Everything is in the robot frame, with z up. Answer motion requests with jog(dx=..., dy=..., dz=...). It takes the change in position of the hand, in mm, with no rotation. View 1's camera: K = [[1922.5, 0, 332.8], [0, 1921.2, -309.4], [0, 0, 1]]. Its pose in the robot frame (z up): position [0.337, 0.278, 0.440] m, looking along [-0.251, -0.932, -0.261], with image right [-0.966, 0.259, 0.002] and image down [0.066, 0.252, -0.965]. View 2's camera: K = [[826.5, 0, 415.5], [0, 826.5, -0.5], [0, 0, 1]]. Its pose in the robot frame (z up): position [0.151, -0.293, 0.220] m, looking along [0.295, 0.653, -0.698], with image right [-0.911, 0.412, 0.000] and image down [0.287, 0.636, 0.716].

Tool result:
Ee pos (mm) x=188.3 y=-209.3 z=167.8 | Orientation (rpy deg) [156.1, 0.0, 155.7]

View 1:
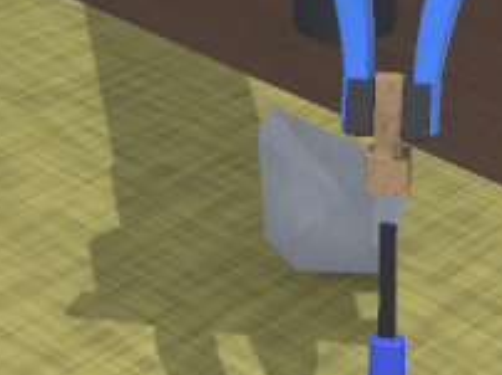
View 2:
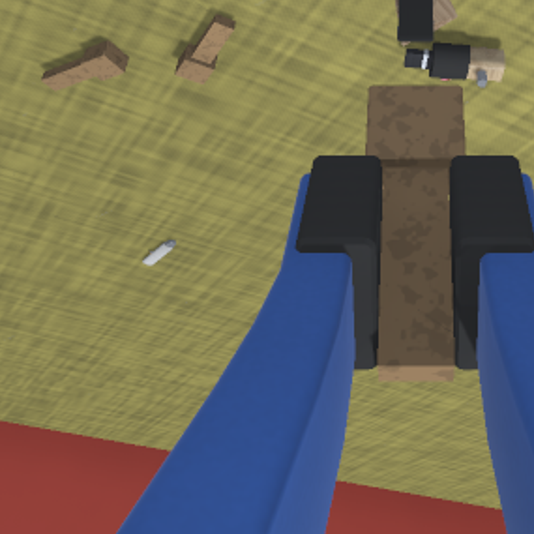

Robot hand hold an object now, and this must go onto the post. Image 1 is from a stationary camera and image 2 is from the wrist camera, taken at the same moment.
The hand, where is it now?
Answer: x=188.3 y=-209.3 z=167.8

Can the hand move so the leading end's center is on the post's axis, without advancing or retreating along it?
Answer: jog(dx=0.0, dy=0.1, dz=0.0)
